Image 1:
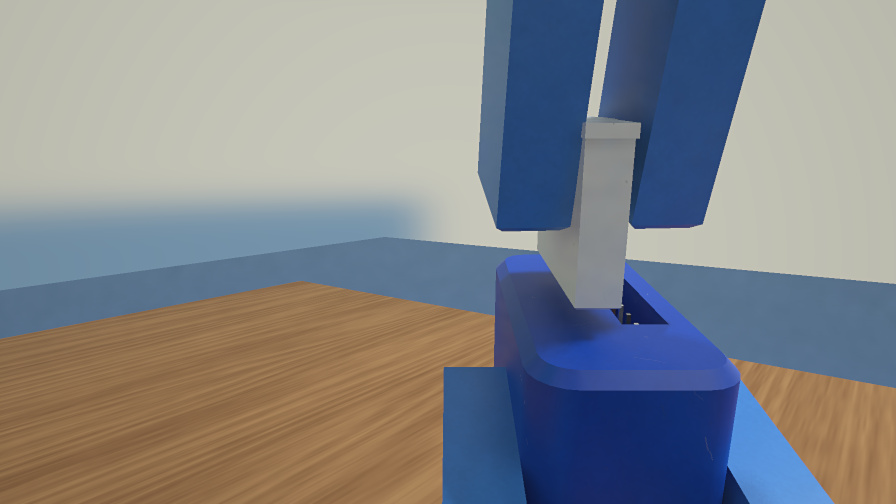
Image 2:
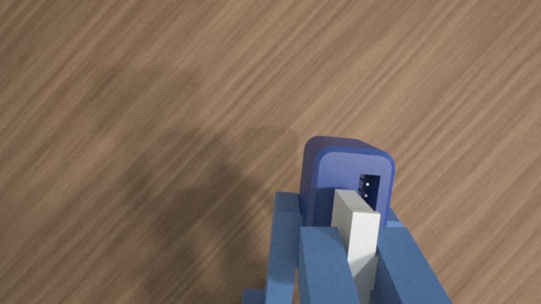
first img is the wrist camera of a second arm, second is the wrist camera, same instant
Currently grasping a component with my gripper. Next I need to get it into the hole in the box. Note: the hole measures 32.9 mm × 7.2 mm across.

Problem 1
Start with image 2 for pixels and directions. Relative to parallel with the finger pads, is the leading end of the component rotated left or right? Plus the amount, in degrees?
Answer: 0°
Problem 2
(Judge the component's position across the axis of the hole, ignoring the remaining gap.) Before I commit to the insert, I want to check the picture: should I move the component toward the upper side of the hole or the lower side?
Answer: Move it toward the upper side in the picture.
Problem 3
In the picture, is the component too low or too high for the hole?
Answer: It's too low in the picture.
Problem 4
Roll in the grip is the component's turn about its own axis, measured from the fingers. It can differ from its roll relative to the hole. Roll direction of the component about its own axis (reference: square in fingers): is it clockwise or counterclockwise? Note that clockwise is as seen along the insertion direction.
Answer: Clockwise
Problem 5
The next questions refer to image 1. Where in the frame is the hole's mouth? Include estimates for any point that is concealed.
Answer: (614,289)
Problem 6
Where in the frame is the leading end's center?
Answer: (572,275)
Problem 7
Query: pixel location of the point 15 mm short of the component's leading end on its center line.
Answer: (577,188)
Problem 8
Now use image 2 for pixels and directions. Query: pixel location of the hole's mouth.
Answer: (364,219)
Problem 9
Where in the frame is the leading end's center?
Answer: (339,234)
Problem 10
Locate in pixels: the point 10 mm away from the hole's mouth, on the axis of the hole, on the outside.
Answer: (372,230)
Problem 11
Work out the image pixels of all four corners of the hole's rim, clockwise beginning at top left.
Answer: (360,173), (380,175), (367,263), (348,262)
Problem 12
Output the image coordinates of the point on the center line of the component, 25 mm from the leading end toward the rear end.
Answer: (358,270)
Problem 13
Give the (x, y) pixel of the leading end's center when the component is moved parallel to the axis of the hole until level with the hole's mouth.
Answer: (337,230)
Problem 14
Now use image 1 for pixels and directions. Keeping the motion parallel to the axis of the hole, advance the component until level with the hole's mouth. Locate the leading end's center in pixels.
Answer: (570,298)
